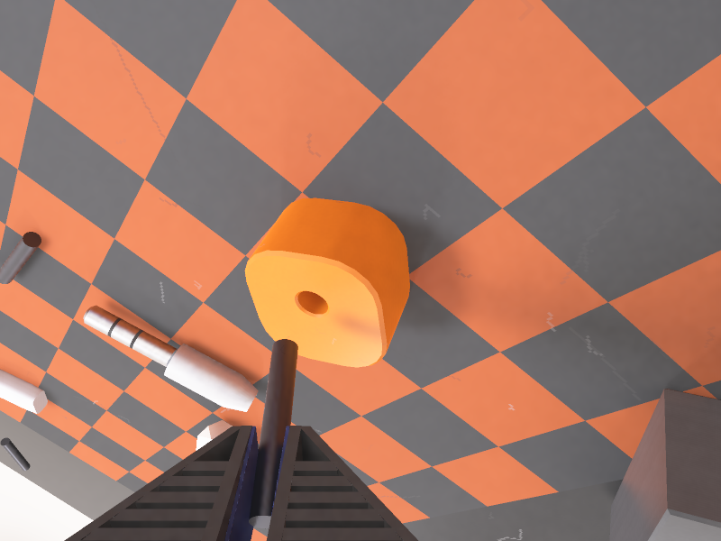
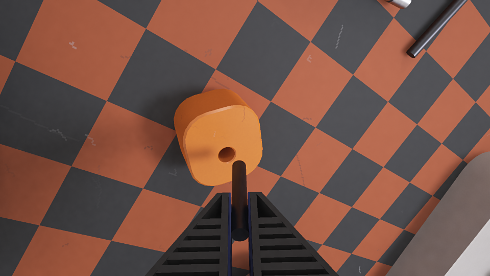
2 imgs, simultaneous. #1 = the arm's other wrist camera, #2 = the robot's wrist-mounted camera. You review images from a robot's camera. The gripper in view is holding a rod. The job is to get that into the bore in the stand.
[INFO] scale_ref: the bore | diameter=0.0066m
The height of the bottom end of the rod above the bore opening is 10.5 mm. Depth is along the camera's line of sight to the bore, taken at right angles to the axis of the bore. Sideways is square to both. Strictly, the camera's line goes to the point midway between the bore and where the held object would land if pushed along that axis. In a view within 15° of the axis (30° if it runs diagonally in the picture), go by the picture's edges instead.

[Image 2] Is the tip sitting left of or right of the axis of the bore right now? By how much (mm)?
1.6 mm right
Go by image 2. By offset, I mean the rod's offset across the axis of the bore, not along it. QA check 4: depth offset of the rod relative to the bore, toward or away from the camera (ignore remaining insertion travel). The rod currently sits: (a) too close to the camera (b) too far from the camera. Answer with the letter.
a
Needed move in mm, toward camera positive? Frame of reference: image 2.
-0.8 mm
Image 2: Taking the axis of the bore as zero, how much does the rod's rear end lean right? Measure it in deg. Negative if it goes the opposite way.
-17.7
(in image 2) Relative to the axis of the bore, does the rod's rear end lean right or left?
Left
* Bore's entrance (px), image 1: (312, 304)
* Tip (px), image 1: (285, 347)
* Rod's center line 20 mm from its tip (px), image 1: (274, 443)
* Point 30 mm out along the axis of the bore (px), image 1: (241, 432)
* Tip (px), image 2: (239, 166)
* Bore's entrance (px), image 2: (226, 155)
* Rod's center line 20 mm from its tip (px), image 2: (239, 203)
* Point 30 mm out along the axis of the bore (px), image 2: (257, 204)
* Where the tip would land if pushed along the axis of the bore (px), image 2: (229, 151)
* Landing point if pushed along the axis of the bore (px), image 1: (307, 307)
